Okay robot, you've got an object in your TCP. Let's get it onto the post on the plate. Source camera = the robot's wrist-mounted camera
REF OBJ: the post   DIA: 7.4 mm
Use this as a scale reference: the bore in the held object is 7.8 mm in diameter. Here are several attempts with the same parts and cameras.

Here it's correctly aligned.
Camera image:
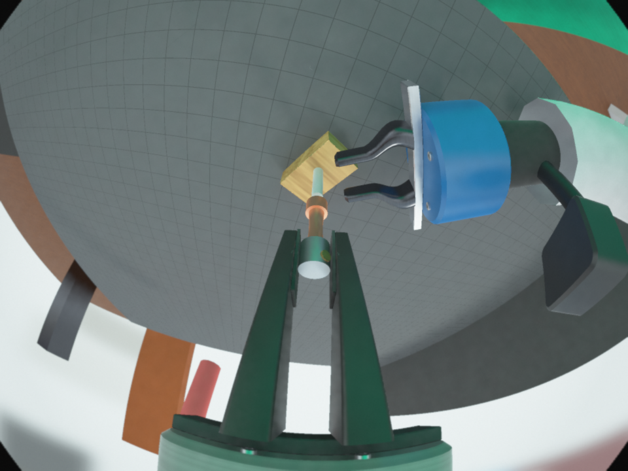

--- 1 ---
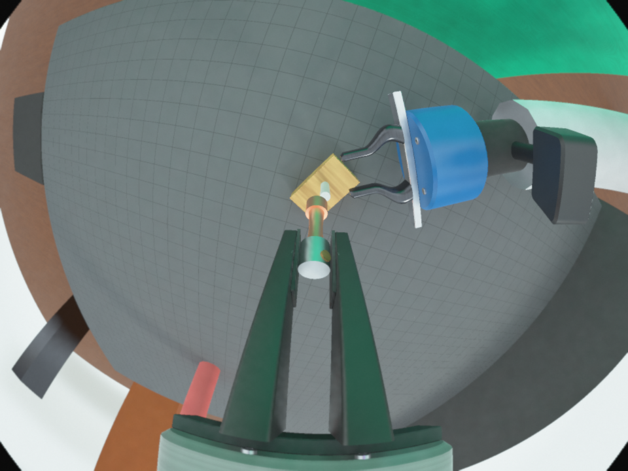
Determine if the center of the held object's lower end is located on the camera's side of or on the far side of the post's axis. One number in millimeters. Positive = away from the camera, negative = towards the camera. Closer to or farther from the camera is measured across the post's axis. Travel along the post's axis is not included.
-3
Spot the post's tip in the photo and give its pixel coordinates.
(325, 196)

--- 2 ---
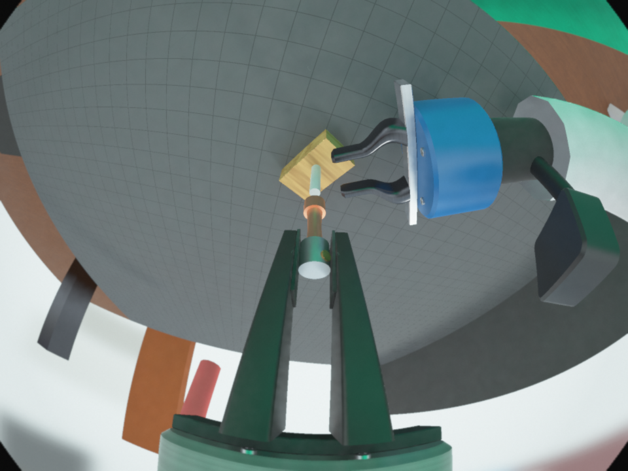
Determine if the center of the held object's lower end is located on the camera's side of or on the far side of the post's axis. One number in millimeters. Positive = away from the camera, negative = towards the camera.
-1
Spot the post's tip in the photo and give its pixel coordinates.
(314, 192)

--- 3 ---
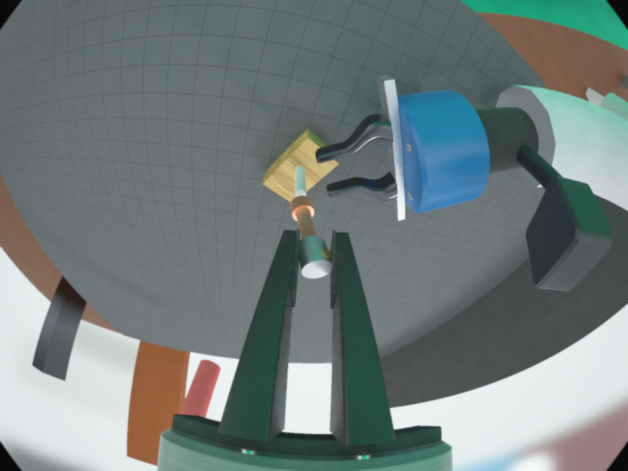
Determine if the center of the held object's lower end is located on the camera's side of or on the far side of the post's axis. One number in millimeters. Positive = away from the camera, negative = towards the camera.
0
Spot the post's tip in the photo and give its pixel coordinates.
(300, 194)

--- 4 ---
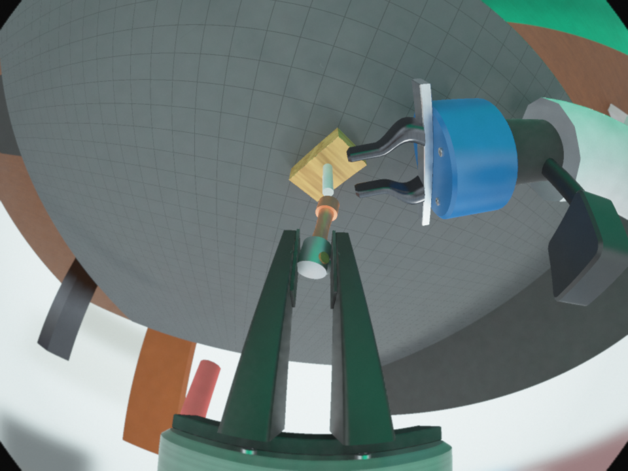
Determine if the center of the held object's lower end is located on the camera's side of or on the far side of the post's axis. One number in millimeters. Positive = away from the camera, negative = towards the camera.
1
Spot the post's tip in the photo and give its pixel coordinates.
(328, 192)

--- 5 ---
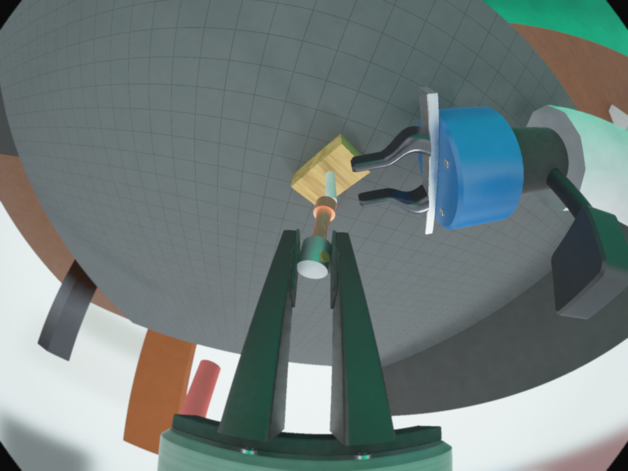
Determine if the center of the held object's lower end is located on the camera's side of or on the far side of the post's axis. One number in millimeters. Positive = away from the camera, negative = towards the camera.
-1
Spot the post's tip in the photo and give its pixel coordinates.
(331, 201)

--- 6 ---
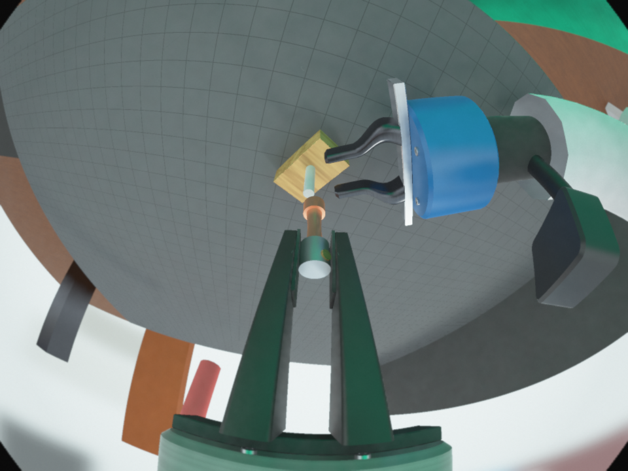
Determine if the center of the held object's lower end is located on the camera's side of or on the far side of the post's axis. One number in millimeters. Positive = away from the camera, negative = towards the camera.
0
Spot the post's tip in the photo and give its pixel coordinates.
(308, 193)

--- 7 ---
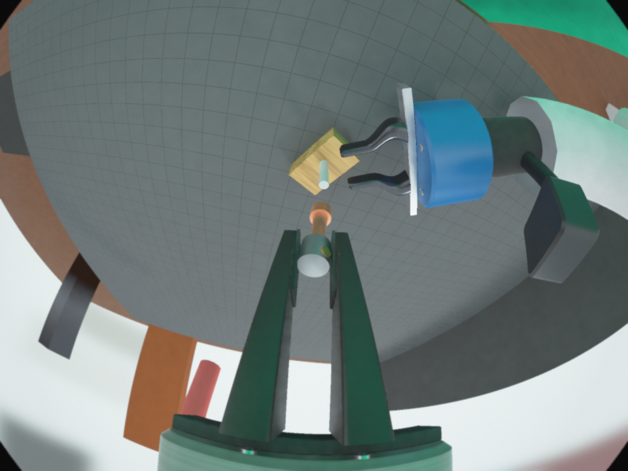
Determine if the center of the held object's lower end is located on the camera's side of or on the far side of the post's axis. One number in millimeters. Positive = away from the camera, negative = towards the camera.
0
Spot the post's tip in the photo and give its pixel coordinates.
(323, 185)
